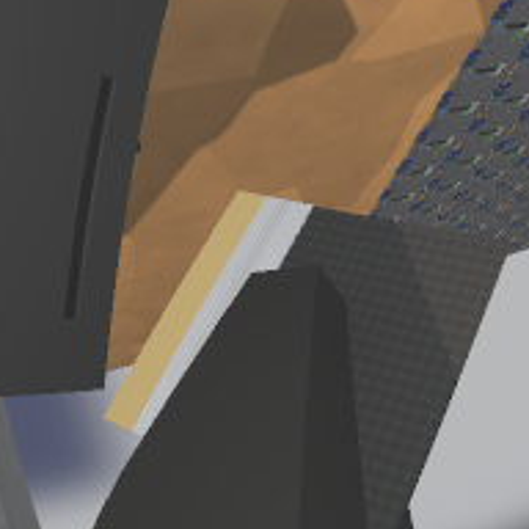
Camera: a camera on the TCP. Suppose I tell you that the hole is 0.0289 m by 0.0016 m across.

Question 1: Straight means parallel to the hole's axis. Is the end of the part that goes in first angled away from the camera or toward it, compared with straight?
toward

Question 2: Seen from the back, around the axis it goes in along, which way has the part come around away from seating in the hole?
Clockwise

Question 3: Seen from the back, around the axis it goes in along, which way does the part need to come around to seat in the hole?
Counterclockwise

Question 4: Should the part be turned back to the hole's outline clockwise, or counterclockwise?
counterclockwise

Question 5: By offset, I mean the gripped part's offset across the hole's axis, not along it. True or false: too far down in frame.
True

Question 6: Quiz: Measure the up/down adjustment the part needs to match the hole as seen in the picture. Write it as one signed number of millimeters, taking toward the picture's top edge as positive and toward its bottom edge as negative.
+7.5 mm

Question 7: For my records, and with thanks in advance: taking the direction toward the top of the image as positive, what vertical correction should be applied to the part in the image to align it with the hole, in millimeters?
+7.5 mm
